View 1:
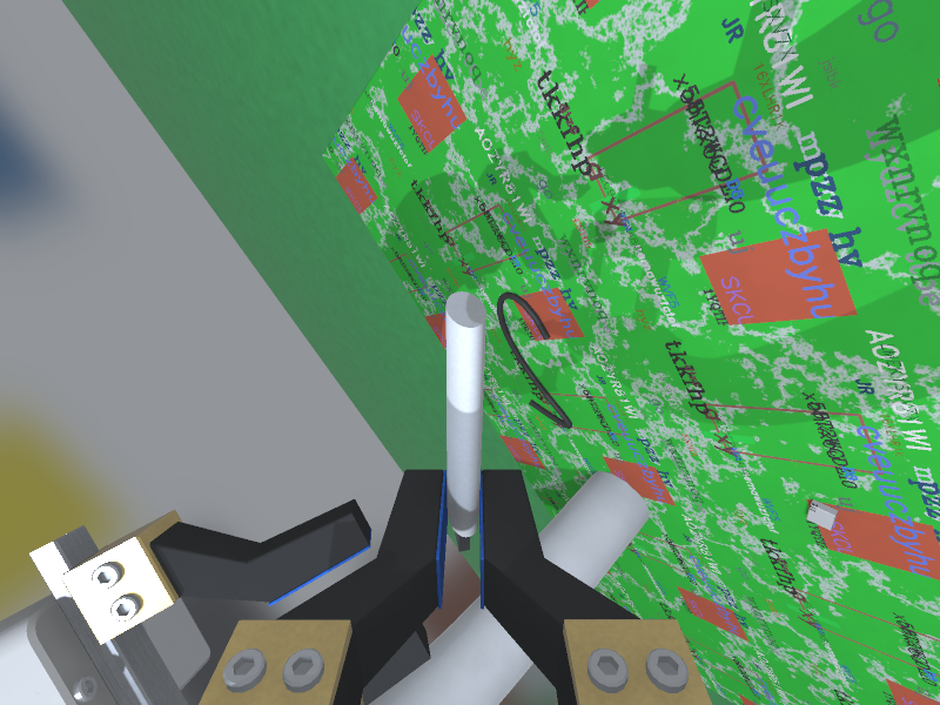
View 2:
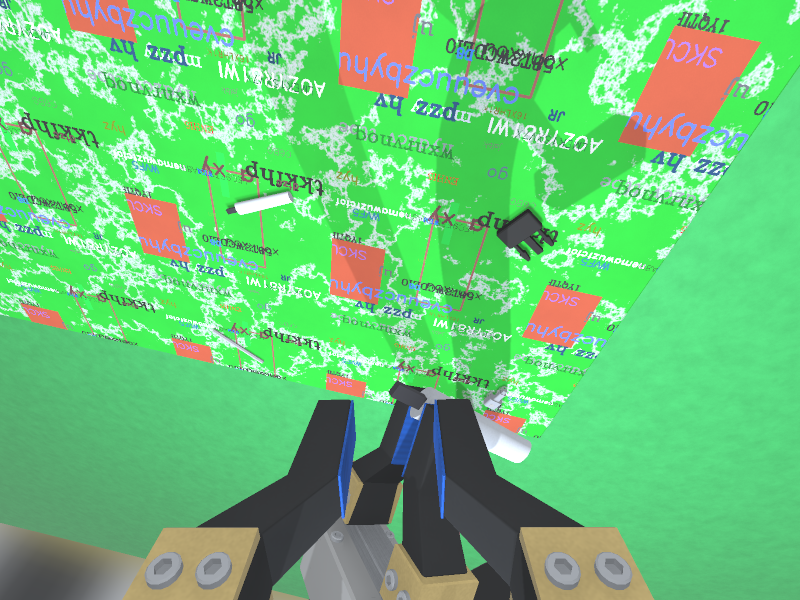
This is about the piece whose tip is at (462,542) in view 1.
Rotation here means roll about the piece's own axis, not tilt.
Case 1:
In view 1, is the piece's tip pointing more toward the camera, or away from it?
Away

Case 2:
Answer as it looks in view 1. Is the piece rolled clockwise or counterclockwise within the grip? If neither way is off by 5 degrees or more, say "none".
Counterclockwise

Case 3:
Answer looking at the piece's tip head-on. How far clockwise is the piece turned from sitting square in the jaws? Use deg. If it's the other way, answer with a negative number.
12
